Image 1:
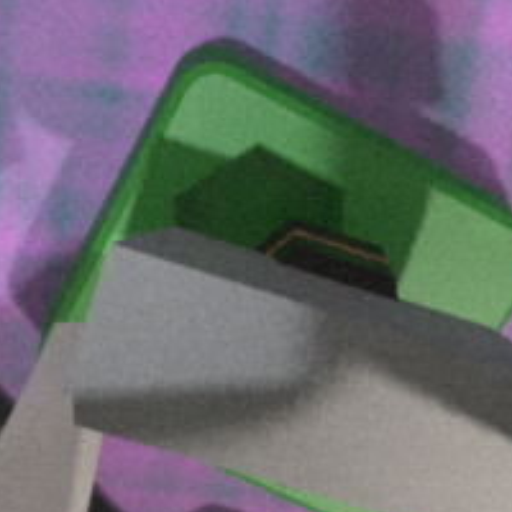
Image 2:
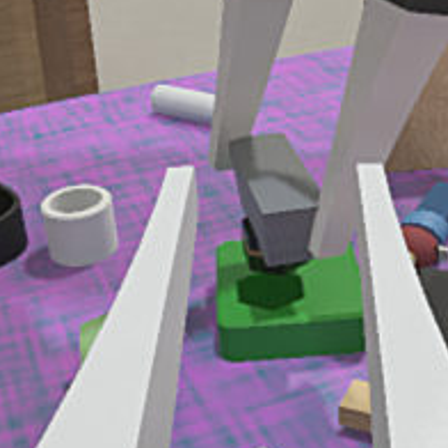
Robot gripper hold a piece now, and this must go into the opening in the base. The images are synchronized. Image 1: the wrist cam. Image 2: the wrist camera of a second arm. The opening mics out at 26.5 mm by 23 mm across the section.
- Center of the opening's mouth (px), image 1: (260, 242)
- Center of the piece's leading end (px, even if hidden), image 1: (307, 303)
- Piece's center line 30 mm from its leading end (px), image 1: (328, 390)
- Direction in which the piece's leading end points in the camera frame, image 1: [-0.07, -0.37, 0.92]
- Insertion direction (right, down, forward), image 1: [-0.10, -0.37, 0.93]
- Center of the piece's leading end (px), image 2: (276, 258)
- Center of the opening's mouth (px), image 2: (270, 288)
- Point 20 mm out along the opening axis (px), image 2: (267, 239)
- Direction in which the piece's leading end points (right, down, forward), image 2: [0.04, 0.88, 0.47]
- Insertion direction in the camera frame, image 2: [0.06, 0.89, 0.45]
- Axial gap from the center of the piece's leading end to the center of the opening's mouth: 7.4 mm
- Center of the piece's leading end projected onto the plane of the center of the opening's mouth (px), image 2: (276, 275)
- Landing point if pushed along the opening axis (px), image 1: (301, 286)
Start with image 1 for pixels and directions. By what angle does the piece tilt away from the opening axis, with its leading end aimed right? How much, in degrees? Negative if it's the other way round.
2
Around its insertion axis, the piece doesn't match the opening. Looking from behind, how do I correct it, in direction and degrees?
Clockwise by 10°
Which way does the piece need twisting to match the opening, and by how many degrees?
Clockwise, 10°
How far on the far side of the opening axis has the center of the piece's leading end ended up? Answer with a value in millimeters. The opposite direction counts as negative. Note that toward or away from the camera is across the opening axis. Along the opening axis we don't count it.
8.0
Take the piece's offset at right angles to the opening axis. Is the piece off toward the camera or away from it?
away
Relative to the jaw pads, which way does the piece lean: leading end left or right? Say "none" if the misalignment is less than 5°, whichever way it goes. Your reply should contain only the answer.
Left
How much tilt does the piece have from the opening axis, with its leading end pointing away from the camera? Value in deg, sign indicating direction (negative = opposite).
0
